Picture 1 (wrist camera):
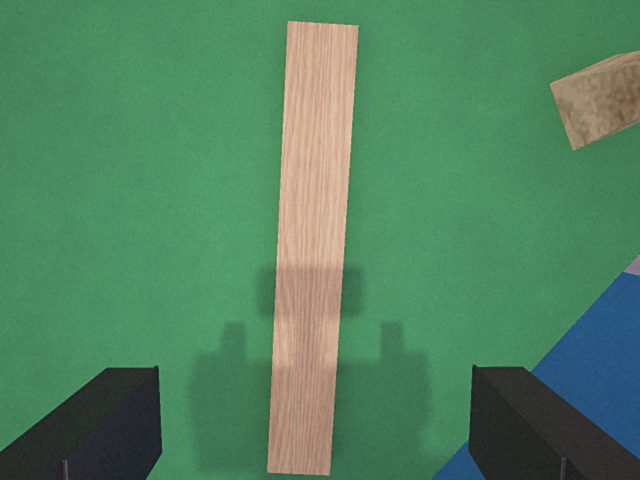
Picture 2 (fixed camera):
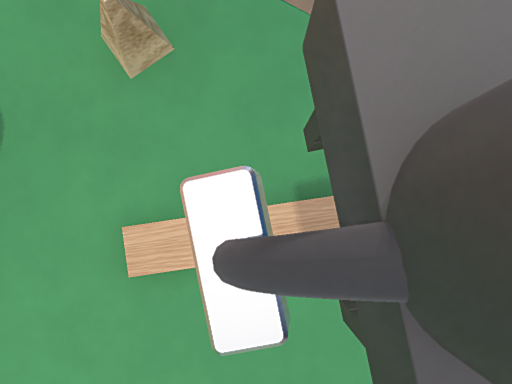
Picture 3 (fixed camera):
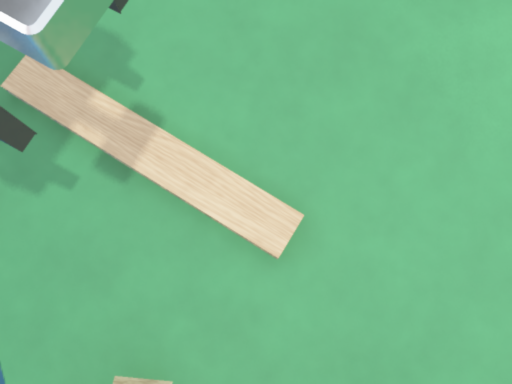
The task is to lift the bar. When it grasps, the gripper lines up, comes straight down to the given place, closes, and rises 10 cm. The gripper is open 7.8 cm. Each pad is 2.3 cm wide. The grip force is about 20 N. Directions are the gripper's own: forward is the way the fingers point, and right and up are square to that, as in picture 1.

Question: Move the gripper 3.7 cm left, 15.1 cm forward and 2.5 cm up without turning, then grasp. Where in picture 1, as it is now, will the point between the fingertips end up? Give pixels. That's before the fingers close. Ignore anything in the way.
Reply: (260, 243)

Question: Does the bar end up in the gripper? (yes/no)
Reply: no

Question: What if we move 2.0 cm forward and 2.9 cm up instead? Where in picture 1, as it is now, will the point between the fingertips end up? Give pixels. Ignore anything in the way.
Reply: (316, 280)

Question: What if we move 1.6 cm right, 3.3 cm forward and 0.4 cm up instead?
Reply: (362, 343)
